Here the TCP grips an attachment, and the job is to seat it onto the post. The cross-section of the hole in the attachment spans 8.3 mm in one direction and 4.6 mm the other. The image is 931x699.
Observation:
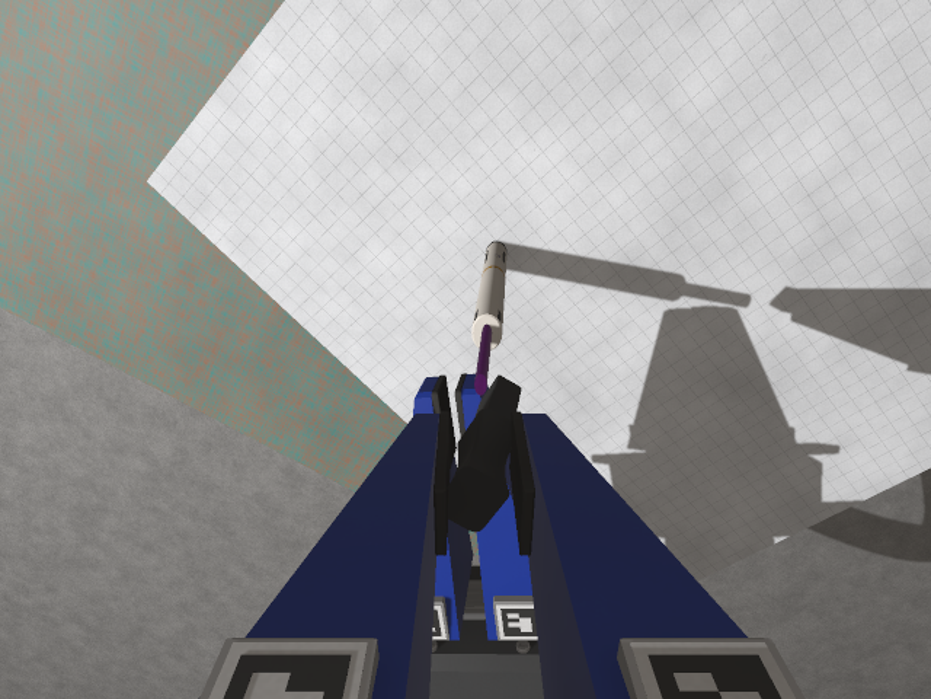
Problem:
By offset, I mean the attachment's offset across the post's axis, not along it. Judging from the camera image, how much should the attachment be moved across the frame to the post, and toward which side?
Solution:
6.4 mm toward the left
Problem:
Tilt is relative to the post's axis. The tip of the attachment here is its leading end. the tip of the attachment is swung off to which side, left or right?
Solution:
right
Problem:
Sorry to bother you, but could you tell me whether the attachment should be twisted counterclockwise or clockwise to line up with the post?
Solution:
Counterclockwise
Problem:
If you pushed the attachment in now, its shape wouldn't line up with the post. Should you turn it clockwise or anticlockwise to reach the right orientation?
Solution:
Turn it anticlockwise.
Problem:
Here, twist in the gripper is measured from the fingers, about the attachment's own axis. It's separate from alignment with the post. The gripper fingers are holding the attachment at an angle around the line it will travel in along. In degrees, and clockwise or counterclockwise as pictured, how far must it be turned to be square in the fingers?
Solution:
28 degrees, counterclockwise
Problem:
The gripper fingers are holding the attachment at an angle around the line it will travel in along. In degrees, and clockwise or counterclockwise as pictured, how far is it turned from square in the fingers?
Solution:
28 degrees, clockwise
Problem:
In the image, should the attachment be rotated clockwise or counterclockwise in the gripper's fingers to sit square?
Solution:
counterclockwise
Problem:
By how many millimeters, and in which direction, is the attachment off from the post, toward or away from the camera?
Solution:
3.9 mm toward the camera
